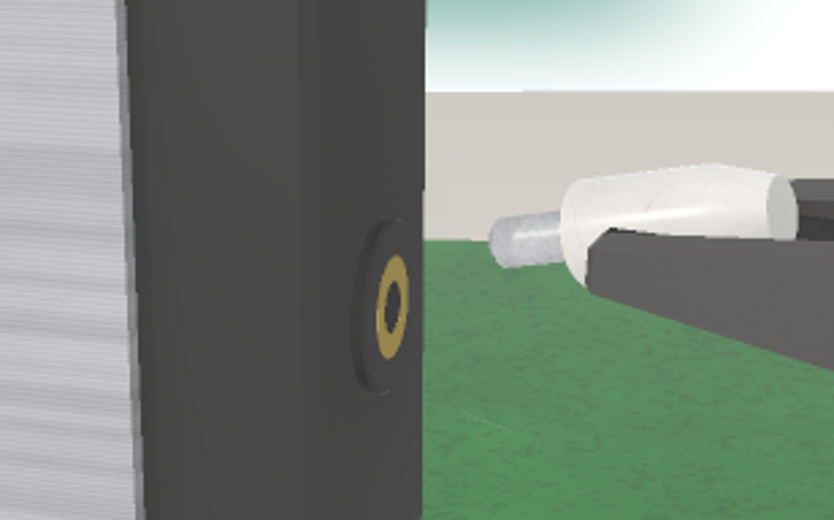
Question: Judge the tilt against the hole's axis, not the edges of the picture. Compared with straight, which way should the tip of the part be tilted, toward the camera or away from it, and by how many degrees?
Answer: Toward the camera, 17.6°

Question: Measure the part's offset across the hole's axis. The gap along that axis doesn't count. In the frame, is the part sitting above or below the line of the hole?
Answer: Above

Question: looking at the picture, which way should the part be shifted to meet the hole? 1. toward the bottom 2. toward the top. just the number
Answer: 1

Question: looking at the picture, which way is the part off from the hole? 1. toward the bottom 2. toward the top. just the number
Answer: 2

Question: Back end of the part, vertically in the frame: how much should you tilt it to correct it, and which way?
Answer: 8.7°, down
